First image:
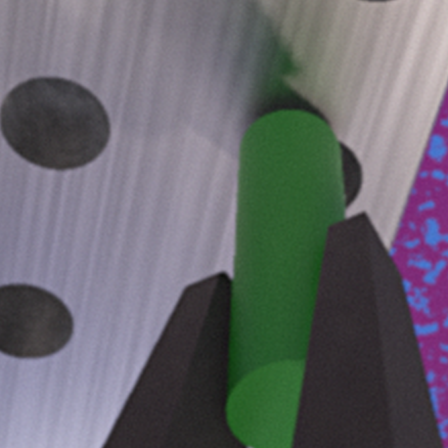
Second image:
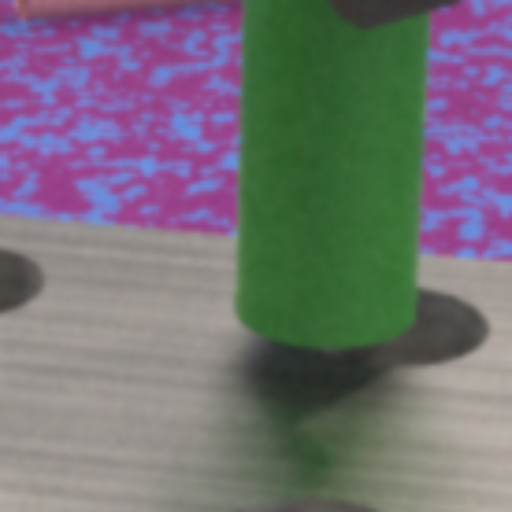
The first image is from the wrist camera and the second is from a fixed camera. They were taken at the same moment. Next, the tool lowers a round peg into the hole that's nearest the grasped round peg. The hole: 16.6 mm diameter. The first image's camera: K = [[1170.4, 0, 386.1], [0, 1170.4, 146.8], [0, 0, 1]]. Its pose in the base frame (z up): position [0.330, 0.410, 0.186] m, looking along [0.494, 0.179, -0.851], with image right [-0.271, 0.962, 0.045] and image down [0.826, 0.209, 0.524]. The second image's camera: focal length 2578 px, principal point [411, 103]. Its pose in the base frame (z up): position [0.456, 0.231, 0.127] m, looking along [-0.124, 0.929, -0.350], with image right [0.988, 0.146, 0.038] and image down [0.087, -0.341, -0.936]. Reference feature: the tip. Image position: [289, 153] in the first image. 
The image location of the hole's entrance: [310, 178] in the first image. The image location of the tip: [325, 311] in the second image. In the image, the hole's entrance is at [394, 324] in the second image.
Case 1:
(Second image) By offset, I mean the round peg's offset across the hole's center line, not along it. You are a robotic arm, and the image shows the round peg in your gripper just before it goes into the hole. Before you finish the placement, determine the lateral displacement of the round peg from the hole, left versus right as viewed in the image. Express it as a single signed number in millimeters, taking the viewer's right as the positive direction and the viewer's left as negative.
-6.0 mm

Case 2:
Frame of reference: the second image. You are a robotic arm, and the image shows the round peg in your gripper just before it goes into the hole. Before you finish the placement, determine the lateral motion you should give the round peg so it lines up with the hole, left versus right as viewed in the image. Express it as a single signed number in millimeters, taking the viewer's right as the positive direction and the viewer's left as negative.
+6.0 mm

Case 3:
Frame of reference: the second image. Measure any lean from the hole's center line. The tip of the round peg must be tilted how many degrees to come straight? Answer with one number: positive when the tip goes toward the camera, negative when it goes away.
-2°

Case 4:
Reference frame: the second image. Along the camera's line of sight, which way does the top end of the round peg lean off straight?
Away from the camera

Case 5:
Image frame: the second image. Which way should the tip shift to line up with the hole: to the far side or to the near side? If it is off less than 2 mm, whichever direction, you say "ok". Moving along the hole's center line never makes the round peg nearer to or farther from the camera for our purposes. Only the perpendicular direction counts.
Far side

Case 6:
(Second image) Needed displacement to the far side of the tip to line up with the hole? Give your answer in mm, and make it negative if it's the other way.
3.7
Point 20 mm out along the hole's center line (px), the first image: [309, 254]
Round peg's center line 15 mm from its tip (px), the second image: [331, 146]
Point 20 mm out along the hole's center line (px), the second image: [402, 111]
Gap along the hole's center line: 2.8 mm
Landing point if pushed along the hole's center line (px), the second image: [324, 341]
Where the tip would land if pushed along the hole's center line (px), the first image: [290, 144]

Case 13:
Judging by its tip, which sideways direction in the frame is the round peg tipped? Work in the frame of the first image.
Left

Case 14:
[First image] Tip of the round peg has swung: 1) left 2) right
1
